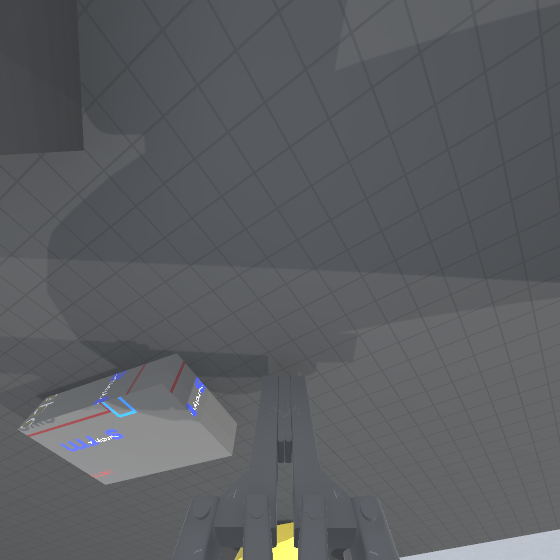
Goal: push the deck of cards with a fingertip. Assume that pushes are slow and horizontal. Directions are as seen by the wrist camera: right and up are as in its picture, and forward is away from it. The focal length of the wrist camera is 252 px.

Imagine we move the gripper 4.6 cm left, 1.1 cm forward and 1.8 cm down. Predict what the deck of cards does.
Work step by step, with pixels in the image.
The push goes from (284, 387) to (190, 414).
In the image, it goes mostly left.
The center of mass is at (137, 426). Projected to the push's height, it's at (135, 430).
The push's line passes through the center of mass.
Pushing left, through the center of mass, slides it with almost no turn.
Answer: It slides along with almost no turn.

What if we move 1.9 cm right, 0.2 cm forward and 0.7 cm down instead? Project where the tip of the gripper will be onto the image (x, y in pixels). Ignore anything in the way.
(326, 402)
